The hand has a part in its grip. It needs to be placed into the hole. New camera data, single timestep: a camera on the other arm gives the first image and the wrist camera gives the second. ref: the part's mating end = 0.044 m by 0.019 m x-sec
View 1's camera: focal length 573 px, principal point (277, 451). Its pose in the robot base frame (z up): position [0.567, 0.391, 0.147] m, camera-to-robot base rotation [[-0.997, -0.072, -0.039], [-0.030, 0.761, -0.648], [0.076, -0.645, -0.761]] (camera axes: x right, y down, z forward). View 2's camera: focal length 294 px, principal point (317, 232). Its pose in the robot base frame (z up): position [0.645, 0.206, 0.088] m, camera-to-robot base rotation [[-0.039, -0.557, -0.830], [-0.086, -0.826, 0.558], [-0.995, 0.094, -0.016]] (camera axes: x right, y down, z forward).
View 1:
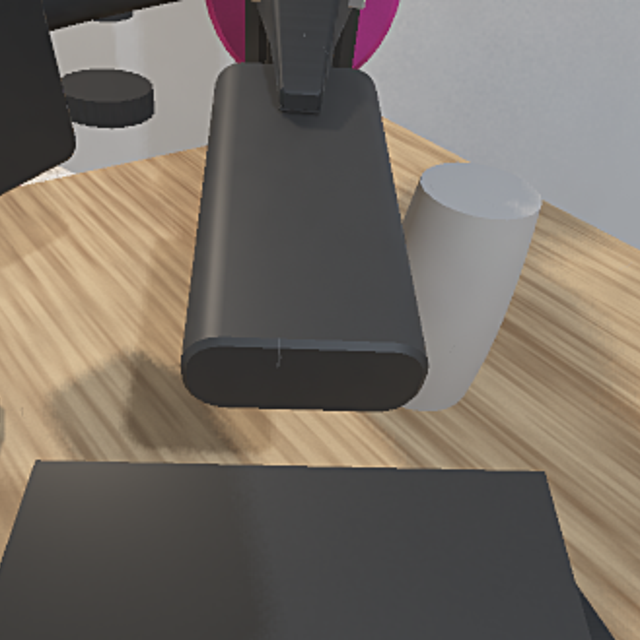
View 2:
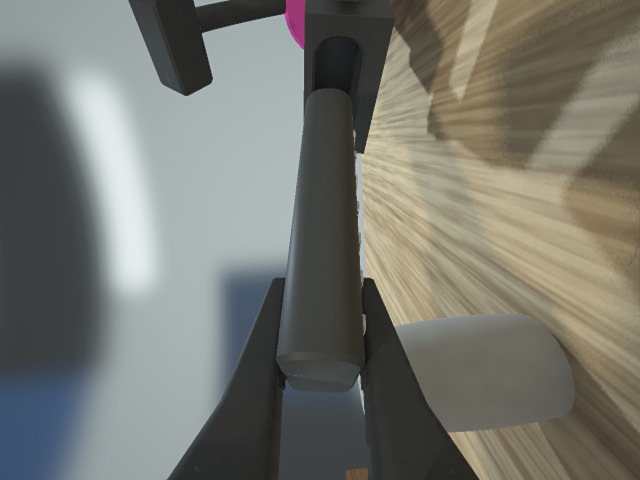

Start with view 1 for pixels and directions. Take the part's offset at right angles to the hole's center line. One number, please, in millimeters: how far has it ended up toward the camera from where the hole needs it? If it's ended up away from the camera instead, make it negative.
+3.8 mm

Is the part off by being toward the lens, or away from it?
Toward the lens, 3.8 mm.

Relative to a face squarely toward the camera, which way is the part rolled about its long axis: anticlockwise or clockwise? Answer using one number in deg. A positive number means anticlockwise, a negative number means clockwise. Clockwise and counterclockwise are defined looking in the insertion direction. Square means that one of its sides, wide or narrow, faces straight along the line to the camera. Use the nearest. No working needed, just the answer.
6.2

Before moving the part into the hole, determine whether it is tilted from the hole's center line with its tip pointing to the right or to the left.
right

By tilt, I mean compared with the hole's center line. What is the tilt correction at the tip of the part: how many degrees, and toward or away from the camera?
2.0° toward the camera

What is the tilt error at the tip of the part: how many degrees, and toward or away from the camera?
2.0° away from the camera

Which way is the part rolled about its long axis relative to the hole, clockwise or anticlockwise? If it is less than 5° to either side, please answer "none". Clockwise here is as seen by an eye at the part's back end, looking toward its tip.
none
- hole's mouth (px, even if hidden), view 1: (269, 519)
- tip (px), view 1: (304, 381)
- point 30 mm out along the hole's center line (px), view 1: (276, 378)
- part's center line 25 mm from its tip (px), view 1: (301, 286)
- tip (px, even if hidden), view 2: (328, 135)
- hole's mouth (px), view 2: (336, 92)
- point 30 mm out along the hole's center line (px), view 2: (337, 131)
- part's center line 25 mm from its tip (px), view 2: (327, 174)
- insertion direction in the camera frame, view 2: [0.01, -0.83, 0.56]
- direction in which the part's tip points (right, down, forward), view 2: [0.04, -0.81, 0.59]
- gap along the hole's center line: 26.0 mm
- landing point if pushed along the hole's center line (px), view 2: (327, 101)
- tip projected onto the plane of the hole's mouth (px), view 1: (302, 508)

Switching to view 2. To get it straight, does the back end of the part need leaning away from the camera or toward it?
Away from the camera

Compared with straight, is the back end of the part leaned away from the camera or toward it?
Toward the camera
